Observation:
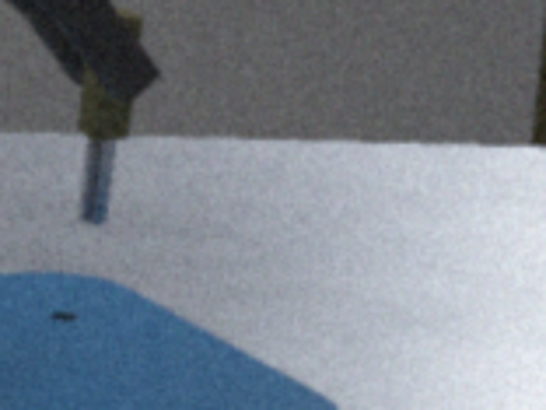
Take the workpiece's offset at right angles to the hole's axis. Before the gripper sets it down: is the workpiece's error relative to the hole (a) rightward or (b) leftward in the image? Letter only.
a
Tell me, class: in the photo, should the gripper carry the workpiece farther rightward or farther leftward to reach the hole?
It should carry it farther leftward.
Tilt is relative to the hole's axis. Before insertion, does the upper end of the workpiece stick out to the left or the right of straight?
right
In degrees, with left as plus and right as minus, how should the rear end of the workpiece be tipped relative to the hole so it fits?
+3°
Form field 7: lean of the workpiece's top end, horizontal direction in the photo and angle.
Right, 3°
